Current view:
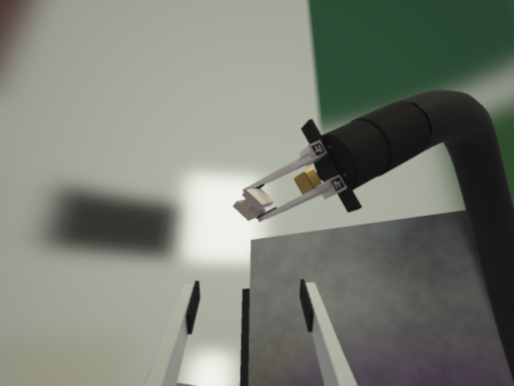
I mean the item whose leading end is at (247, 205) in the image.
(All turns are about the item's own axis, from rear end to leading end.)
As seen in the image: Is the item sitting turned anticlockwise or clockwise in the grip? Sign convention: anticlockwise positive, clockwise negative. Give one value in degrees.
20

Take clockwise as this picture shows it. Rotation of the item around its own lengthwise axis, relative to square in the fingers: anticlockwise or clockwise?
anticlockwise

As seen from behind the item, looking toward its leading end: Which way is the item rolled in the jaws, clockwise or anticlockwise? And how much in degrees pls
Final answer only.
clockwise, 20°
